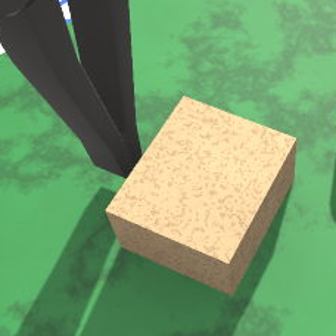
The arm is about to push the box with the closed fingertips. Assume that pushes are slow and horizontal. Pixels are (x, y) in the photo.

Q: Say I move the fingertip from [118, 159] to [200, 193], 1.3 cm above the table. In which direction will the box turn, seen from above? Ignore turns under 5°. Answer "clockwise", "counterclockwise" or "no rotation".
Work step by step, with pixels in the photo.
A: In the photo, it goes mostly right.
The center of mass is at [207, 193].
The push's line passes through the center of mass.
Pushing right, through the center of mass, slides it with almost no turn.
Answer: no rotation
